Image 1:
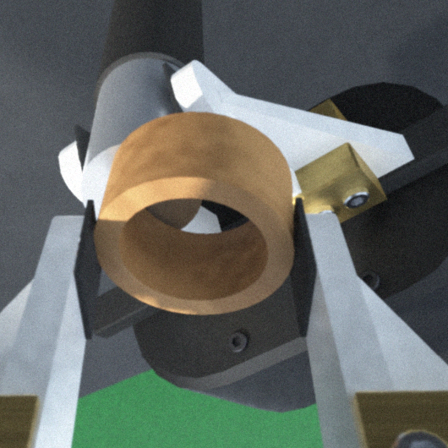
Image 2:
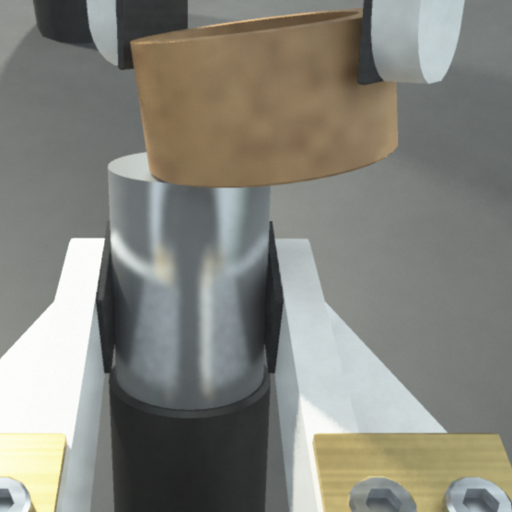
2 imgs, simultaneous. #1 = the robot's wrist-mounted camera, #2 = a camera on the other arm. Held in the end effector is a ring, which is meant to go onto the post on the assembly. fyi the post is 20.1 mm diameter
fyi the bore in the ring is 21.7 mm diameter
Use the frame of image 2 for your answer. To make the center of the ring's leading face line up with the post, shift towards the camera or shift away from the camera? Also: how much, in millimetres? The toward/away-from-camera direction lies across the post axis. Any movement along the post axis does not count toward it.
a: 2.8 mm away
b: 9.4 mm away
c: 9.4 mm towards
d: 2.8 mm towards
a

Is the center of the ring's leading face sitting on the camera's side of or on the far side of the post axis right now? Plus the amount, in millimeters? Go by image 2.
2.8 mm to the camera's side

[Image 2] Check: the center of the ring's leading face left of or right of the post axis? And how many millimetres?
9.7 mm right

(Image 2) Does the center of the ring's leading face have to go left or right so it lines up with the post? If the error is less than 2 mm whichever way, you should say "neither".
Left

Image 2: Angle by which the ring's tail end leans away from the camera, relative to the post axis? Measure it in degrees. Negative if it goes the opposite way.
-1.5

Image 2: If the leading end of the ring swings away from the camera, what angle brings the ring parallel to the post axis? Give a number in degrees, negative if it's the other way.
-1.5
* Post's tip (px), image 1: [141, 193]
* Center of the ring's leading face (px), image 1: [200, 186]
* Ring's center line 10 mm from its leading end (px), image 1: [195, 230]
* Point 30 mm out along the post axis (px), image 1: [129, 332]
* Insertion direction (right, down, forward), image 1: [-0.01, -0.66, 0.75]
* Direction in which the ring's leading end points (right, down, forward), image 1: [0.08, -0.72, 0.69]
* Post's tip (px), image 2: [189, 164]
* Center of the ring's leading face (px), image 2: [270, 154]
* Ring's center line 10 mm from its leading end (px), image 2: [263, 67]
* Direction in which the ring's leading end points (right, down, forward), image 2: [0.13, 0.93, 0.35]
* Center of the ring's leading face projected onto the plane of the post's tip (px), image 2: [270, 170]
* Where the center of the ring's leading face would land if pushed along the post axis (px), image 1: [200, 178]

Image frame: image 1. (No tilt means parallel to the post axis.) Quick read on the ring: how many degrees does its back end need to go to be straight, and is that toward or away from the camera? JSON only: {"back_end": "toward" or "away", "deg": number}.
{"back_end": "toward", "deg": 5.4}

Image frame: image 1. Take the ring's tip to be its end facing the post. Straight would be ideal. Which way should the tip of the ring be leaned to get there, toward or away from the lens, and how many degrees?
Away from the lens, 5.4°
